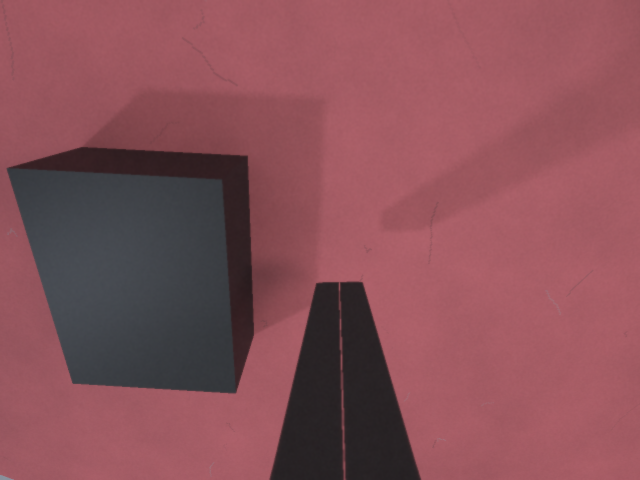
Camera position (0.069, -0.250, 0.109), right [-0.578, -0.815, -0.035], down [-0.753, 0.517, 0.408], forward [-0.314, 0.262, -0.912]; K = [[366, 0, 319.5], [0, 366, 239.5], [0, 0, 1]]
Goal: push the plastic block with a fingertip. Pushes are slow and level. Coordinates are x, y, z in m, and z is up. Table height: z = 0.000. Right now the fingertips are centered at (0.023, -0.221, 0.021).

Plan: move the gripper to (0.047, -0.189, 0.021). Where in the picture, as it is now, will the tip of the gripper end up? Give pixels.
(200, 285)

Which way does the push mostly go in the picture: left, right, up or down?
left

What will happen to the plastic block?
It slides along with almost no turn.

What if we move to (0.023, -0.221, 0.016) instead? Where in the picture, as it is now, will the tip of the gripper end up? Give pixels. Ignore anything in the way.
(340, 282)

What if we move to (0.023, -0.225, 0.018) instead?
(352, 276)

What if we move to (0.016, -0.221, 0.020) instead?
(353, 305)
